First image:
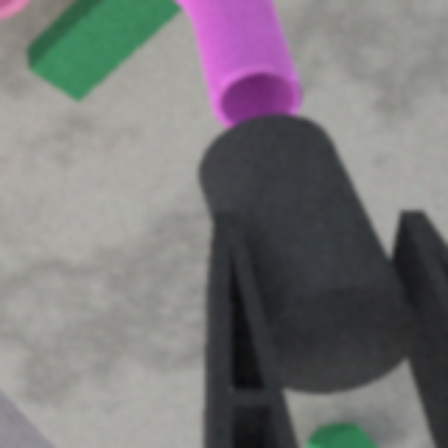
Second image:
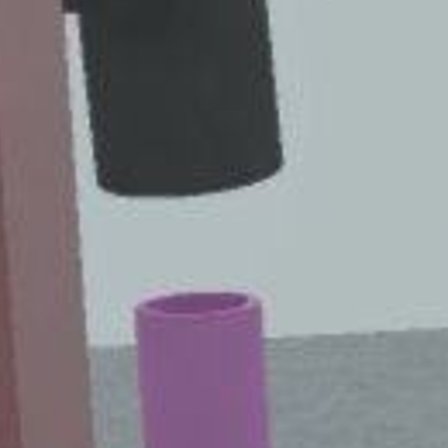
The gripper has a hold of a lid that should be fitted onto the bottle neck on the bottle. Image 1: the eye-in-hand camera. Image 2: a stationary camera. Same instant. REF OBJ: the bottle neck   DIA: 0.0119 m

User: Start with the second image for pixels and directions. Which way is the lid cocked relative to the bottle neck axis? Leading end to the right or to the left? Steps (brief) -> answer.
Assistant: Leading end at (190, 175)
10 mm back along its center line: (178, 69)
If it were straight, that would be at (183, 67)
The difference has a component of 4.8 px to the left
At about 10.99 px/mm, that's 4.8 / 10.99 = 0.4 mm
Its tail end leans asin(0.4 / 10) = 2° that way, so its leading end points to the right
So: right
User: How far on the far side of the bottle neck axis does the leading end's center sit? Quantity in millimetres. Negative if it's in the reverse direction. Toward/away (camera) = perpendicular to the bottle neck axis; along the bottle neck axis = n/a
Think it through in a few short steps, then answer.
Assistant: The second image: leading end at (190, 175), bottle neck at (197, 302)
The first image: leading end at (265, 164), bottle neck at (257, 101)
Let g be the gap along the axis, d the offset away from the second image's camera, and s the offset to the right in the second image
s ≈ 0.1 mm
In the second image it looks 11.7 mm out along the axis: 0.98 g + 0.19 d = 11.7
In the first image it looks -1.0 mm across the axis (right is positive): -0.96 d - 0.27 s = -1.0
Solving: g = 11.7 mm, d = 1.0 mm
So: 1.0
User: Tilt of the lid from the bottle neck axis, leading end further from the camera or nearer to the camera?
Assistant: further
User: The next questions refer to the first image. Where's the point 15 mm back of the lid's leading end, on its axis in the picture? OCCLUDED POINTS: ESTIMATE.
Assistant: (301, 253)
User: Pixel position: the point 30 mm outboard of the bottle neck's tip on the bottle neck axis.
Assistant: (304, 273)
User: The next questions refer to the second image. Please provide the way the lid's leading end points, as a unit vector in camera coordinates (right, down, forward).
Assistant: [0.12, 0.97, 0.20]
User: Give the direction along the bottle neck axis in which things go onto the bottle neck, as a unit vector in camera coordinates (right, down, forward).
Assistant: [0.07, 0.99, 0.12]
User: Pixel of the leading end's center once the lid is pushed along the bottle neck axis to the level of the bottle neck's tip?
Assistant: (198, 300)
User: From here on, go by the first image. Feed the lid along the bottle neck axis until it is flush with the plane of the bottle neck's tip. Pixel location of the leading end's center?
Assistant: (249, 104)
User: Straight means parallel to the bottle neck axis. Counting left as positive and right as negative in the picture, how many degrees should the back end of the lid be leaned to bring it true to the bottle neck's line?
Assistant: 5°
